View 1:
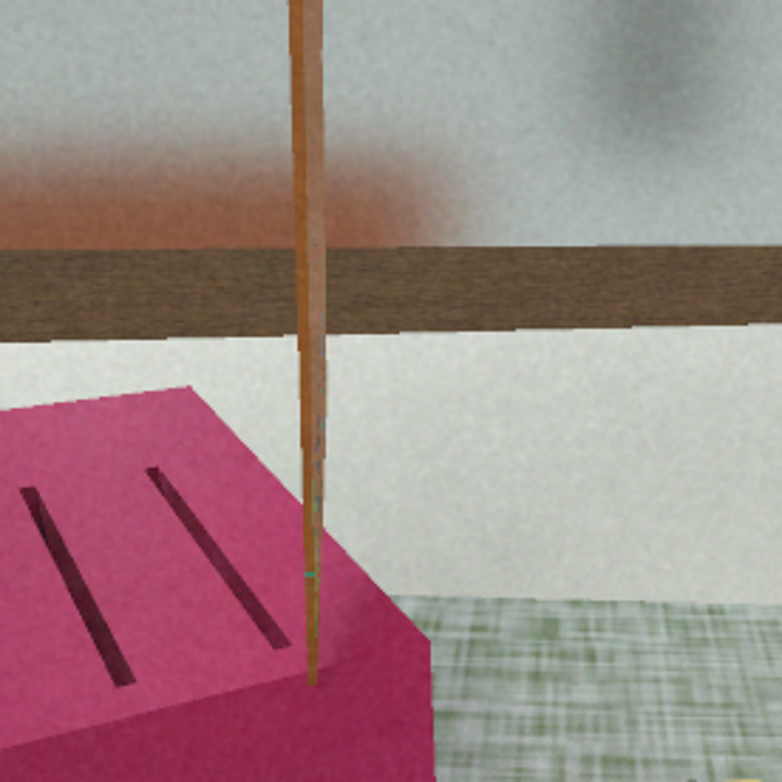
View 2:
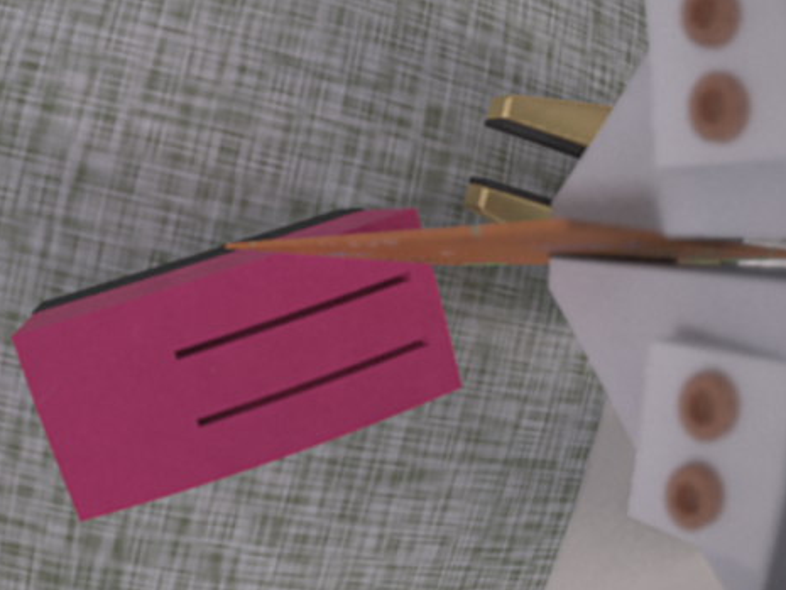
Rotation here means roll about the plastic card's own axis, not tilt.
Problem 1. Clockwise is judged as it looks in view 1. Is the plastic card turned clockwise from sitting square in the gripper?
Yes
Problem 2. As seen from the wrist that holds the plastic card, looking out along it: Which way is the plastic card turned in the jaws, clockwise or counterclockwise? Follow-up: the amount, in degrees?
4° clockwise
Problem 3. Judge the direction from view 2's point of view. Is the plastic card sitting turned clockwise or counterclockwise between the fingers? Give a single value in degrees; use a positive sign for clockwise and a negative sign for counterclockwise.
4
